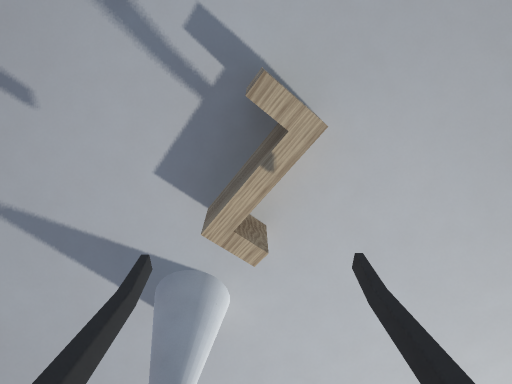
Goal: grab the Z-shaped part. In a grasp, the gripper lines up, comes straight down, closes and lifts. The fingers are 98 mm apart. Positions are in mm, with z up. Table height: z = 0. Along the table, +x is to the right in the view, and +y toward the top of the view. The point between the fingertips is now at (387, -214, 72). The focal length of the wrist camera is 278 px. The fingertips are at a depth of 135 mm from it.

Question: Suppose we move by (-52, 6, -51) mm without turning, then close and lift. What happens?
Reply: A finger hits the Z-shaped part on the way in.

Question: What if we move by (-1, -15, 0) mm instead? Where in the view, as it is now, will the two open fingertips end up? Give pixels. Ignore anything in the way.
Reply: (153, 285) and (346, 283)

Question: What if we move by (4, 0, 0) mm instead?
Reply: (159, 262) and (361, 260)

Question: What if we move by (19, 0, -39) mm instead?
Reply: (202, 219) and (362, 218)
